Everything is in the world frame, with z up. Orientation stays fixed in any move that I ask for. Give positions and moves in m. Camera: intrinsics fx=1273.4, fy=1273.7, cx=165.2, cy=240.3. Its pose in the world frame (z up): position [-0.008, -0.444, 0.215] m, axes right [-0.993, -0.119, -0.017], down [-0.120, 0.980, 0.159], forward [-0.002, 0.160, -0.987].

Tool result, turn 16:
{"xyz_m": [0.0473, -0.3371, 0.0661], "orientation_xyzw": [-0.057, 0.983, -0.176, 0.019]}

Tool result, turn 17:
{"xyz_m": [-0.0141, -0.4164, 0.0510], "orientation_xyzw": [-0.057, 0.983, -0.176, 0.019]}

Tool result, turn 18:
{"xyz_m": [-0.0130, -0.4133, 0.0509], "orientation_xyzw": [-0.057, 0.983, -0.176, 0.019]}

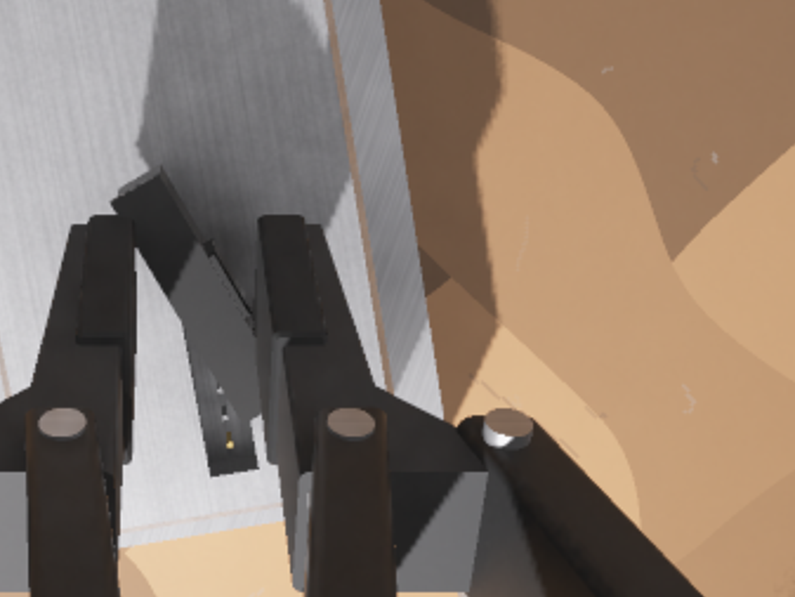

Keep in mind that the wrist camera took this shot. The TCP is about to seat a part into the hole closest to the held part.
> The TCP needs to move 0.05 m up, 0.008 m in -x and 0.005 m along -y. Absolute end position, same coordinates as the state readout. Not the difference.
[-0.0210, -0.4183, 0.1009]
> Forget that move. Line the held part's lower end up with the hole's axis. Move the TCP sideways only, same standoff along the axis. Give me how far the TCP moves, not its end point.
[-0.0042, 0.0137, 0.0000]
